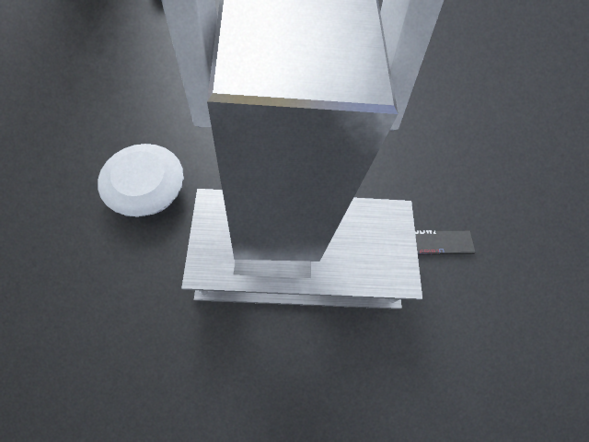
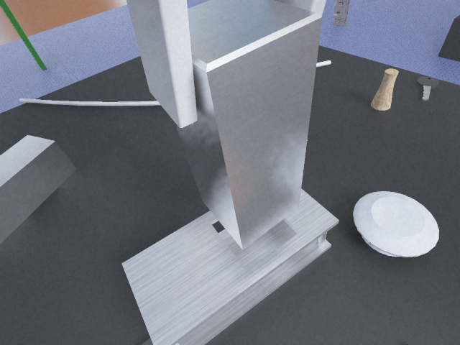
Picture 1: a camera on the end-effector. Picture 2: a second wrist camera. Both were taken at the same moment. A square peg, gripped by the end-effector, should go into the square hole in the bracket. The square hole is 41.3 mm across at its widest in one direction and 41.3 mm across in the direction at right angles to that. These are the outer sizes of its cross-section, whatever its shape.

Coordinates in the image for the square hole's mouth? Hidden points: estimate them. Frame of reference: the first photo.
[274, 239]
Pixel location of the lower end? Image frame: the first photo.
[277, 222]
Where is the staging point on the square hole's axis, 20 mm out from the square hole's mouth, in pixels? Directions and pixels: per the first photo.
[274, 226]
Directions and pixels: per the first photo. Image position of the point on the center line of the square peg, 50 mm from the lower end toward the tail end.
[285, 164]
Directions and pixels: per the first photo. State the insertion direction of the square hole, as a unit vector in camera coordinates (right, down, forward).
[-0.07, 0.39, 0.92]
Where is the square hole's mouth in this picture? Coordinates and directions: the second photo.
[253, 227]
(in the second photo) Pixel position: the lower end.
[249, 205]
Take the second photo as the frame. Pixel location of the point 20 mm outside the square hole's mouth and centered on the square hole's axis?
[251, 209]
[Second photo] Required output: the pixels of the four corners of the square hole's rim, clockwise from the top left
[210, 222], [258, 192], [299, 232], [245, 270]
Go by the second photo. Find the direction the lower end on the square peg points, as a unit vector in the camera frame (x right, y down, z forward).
[0.12, 0.65, 0.75]
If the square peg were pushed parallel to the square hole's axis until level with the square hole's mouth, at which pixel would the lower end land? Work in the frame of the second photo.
[251, 228]
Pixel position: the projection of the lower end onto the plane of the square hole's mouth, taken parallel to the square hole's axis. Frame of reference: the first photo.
[276, 239]
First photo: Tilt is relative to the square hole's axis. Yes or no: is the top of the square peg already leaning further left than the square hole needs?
no
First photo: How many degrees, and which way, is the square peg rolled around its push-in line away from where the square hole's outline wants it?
2.1° counterclockwise.
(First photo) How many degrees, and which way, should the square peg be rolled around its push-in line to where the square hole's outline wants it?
2.1° clockwise.
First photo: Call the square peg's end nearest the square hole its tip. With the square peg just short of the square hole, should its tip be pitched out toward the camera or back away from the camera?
Back away from the camera
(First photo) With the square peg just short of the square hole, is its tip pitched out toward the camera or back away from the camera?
Out toward the camera
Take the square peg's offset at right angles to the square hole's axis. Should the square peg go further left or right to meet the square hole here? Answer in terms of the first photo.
left
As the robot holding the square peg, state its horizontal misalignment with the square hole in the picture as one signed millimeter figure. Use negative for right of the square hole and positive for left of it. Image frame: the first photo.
-1 mm
